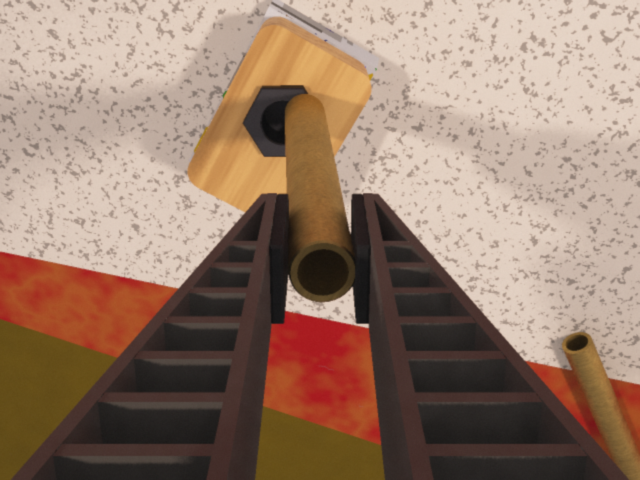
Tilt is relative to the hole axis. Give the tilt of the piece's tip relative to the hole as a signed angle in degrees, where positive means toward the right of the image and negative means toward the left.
-3°
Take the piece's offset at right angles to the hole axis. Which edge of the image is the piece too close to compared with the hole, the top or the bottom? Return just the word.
top
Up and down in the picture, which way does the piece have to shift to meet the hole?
Down
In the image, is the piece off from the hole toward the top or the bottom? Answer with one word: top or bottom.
top
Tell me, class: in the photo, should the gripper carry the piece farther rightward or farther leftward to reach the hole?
It should carry it farther leftward.
